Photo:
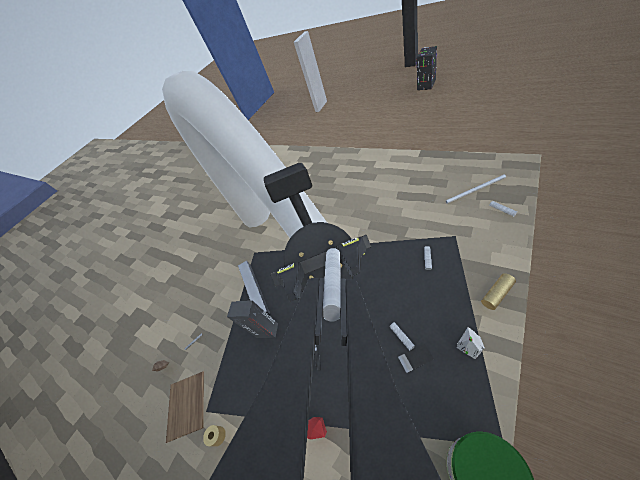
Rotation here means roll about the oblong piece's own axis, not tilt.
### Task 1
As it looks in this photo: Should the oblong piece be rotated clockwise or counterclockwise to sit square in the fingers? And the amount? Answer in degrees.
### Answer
Clockwise, 2 deg
